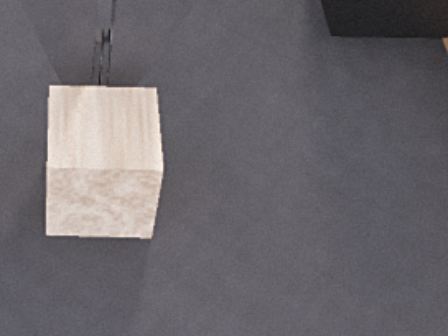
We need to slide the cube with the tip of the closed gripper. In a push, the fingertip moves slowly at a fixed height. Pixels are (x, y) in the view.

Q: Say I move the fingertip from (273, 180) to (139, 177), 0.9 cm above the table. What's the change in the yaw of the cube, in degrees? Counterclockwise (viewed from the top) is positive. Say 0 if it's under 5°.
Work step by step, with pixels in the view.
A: In the view, it goes mostly left.
The center of mass is at (100, 162). Projected to the push's height, it's at (99, 175).
The push's line passes through the center of mass.
Pushing left, through the center of mass, slides it with almost no turn.
Answer: 0
